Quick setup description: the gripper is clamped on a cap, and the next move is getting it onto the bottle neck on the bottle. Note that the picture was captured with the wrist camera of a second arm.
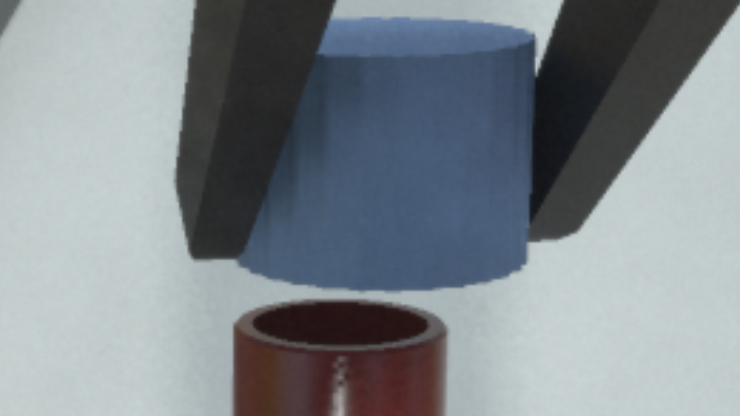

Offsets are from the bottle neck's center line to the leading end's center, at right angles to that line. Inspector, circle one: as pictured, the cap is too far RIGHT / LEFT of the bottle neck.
Right

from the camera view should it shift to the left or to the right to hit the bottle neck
to the left

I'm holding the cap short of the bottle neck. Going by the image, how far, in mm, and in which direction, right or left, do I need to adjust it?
2.5 mm, left

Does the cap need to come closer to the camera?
No.

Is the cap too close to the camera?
Yes.

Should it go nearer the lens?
No
